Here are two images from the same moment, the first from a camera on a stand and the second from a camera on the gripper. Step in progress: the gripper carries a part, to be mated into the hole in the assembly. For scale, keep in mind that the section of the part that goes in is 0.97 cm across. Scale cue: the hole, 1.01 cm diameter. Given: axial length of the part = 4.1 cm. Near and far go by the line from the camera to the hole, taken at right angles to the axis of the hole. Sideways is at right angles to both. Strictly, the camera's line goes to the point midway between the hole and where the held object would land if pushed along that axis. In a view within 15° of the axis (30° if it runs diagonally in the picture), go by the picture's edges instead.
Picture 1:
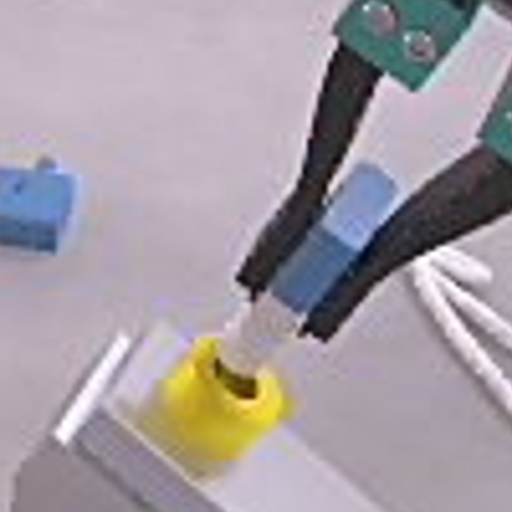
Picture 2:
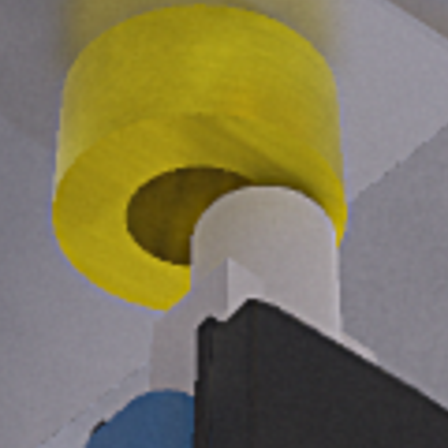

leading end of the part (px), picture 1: (237, 355)
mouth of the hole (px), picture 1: (236, 377)
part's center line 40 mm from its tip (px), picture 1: (357, 208)
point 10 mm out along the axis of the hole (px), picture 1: (271, 342)
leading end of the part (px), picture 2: (264, 239)
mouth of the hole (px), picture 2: (199, 218)
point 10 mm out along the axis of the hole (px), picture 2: (199, 336)
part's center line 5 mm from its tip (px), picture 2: (264, 290)
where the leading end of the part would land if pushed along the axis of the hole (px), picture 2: (264, 227)
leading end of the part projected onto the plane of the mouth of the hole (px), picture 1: (233, 359)
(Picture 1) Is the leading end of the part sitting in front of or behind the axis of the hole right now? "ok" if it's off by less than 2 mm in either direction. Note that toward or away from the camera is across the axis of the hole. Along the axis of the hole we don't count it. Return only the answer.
behind
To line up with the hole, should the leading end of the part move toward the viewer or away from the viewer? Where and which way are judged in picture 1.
toward
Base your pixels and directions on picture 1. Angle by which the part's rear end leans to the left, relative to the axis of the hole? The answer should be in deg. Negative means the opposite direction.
4
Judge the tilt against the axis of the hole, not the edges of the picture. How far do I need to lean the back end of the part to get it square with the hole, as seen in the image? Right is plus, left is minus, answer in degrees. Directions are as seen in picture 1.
4°
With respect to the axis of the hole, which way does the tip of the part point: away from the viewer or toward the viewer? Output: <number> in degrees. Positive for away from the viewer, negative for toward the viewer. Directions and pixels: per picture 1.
6
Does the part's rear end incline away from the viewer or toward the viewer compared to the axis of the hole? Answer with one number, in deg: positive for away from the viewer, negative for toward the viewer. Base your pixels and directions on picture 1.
-6
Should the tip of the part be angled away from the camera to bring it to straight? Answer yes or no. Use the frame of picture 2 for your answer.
no
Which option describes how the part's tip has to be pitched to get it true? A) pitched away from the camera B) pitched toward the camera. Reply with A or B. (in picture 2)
B
